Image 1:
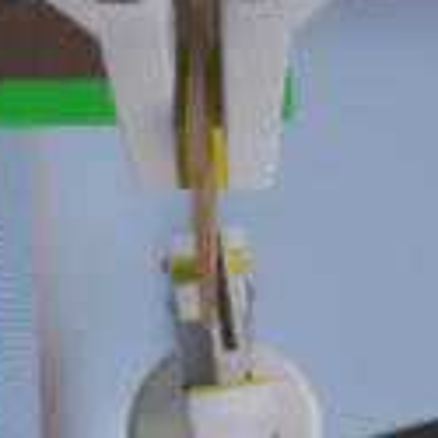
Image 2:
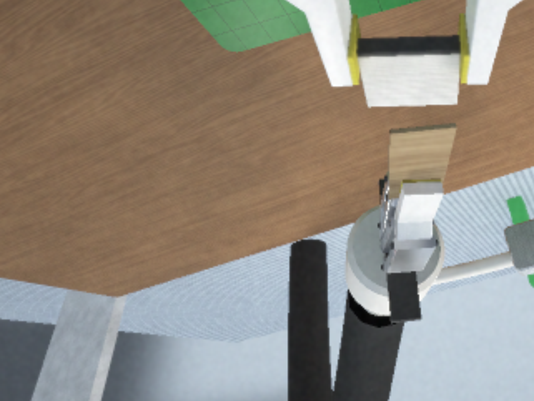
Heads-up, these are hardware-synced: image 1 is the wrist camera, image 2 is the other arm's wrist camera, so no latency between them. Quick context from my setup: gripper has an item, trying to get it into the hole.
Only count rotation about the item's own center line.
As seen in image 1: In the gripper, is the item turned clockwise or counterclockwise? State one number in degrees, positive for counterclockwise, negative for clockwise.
-2.6

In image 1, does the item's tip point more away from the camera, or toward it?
Away
